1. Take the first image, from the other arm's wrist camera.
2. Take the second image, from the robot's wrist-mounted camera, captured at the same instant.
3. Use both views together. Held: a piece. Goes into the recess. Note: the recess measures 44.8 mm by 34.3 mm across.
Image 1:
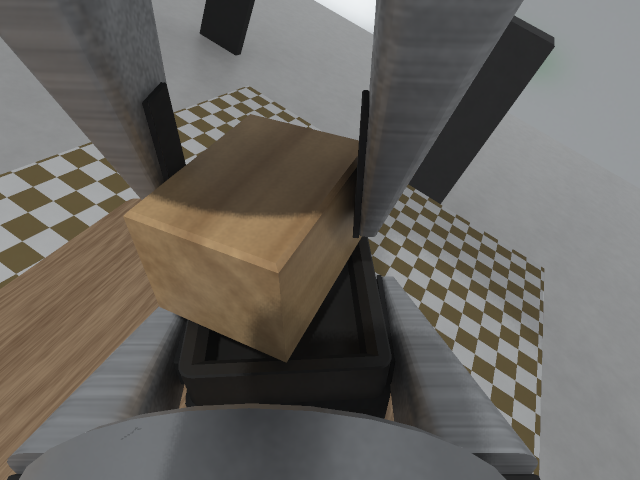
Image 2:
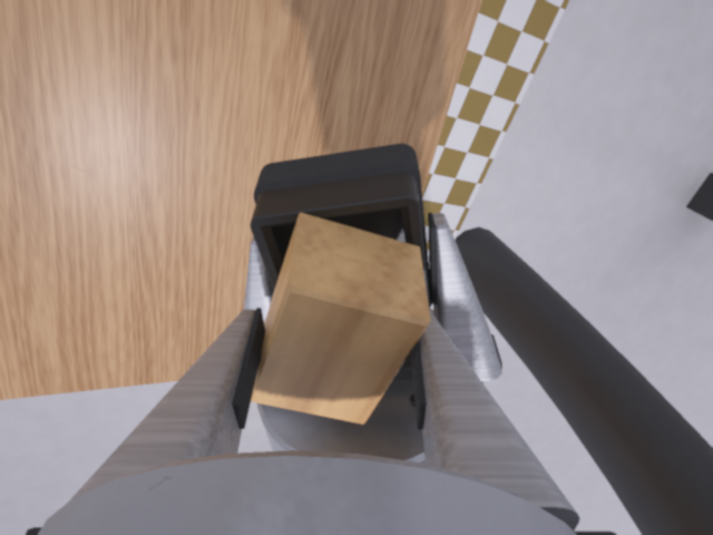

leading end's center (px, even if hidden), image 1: (270, 269)
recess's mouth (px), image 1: (286, 272)
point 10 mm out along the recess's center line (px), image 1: (283, 243)
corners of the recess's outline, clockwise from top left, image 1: (225, 215), (346, 212), (367, 348), (202, 355)
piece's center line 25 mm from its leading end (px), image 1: (261, 187)
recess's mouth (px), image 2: (349, 287)
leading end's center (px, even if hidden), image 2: (336, 286)
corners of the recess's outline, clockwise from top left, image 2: (269, 231), (401, 213), (416, 333), (309, 344)
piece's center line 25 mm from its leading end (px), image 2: (331, 355)
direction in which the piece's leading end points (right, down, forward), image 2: [0.01, -0.64, 0.77]
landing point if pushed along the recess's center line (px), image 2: (336, 285)
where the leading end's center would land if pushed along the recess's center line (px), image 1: (270, 269)

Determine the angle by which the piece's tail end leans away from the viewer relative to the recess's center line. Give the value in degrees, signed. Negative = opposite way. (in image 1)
0

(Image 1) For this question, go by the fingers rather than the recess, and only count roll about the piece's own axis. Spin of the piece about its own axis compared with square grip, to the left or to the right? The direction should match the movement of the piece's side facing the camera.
left

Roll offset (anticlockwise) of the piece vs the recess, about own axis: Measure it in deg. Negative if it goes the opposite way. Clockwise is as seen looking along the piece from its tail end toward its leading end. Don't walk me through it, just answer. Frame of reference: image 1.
-29

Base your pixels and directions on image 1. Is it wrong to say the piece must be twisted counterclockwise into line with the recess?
No

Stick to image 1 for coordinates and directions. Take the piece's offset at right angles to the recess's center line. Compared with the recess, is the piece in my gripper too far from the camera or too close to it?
It's too far from the camera.

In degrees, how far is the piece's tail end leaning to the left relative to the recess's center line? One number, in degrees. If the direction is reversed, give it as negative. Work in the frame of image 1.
0

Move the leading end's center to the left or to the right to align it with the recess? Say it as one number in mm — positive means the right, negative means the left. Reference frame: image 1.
+4

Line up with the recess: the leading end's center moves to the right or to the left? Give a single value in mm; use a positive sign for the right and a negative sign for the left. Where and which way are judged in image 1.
+4

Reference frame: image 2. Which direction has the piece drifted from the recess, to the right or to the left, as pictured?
It has drifted to the left.
